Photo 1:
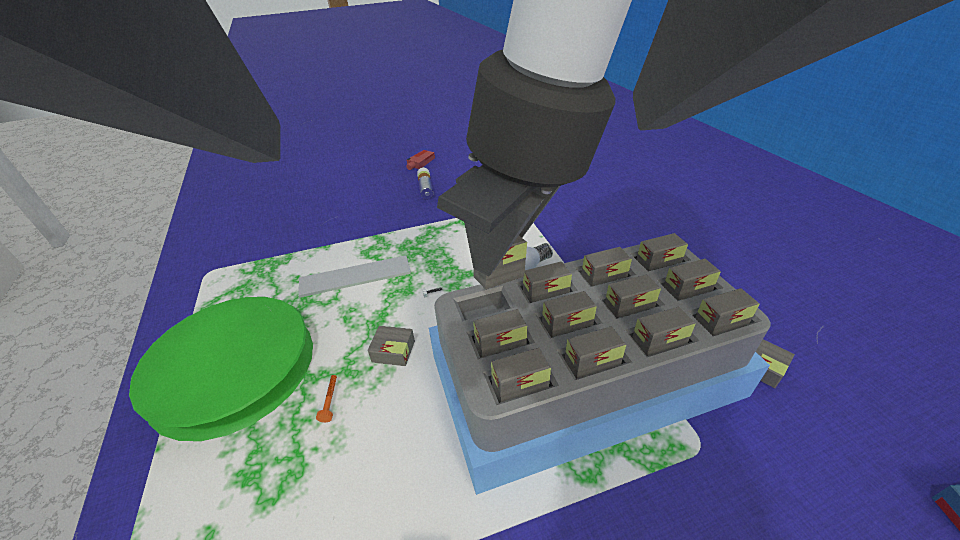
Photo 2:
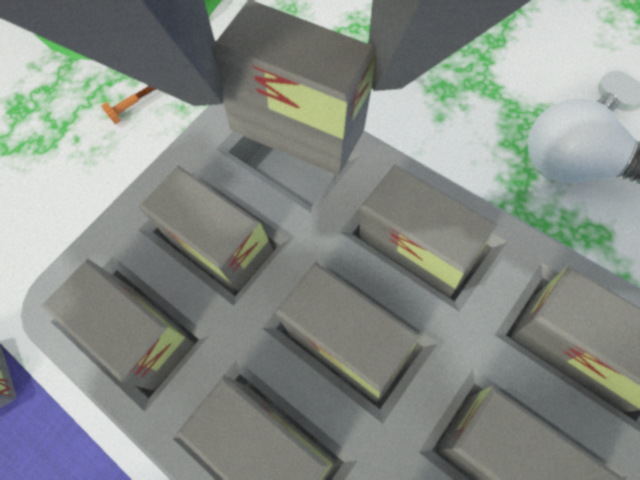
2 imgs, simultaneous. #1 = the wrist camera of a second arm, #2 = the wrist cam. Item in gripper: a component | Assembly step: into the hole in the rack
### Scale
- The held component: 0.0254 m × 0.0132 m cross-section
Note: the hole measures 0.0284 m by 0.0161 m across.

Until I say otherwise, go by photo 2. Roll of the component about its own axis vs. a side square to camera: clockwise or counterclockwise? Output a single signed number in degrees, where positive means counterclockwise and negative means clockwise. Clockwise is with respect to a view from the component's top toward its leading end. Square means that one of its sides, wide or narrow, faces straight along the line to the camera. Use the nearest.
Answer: -29
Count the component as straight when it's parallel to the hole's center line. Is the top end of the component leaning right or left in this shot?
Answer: Right.
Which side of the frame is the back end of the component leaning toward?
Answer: Right
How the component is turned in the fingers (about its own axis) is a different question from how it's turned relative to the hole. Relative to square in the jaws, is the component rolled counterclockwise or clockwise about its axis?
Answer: clockwise
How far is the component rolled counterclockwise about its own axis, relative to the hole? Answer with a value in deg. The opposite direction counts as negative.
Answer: 12
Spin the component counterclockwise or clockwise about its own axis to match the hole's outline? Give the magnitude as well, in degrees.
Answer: 12 degrees clockwise
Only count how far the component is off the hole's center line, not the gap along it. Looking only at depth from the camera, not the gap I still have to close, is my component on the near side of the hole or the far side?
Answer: It's on the near side.
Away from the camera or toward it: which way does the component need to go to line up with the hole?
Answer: away
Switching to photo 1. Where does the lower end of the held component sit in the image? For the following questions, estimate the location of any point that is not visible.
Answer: x=498, y=278
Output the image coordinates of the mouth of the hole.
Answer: x=483, y=302
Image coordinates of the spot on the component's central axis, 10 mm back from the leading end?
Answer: x=499, y=263
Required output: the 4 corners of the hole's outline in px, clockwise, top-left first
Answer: x=457, y=299, x=501, y=288, x=510, y=305, x=464, y=318
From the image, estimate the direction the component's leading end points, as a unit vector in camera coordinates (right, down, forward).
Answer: [-0.02, 0.82, 0.57]
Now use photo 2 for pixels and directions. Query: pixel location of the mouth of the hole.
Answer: x=286, y=152
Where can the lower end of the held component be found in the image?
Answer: x=297, y=131
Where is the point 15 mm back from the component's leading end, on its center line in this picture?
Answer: x=296, y=82
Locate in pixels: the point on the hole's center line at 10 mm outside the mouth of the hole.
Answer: x=280, y=128
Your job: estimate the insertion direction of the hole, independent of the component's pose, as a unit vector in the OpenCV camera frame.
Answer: [0.09, 0.39, 0.91]
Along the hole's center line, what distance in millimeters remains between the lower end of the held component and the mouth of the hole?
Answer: 18.8 mm
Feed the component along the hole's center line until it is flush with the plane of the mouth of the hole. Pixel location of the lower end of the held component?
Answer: x=307, y=176
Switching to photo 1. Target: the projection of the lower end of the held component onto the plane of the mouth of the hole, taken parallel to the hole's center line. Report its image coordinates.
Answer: x=499, y=301
